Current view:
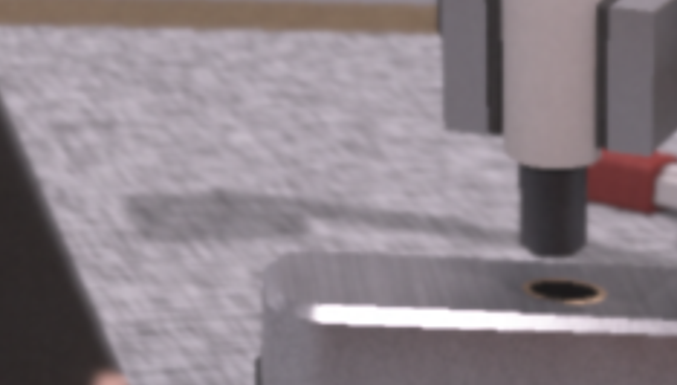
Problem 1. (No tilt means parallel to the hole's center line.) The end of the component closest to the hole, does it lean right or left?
It leans right.

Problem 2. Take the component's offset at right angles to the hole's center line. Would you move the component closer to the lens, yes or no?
No

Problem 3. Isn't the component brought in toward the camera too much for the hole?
Yes

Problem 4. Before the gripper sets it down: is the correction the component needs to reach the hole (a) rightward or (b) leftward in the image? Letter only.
a

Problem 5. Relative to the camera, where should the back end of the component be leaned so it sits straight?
Away from the camera
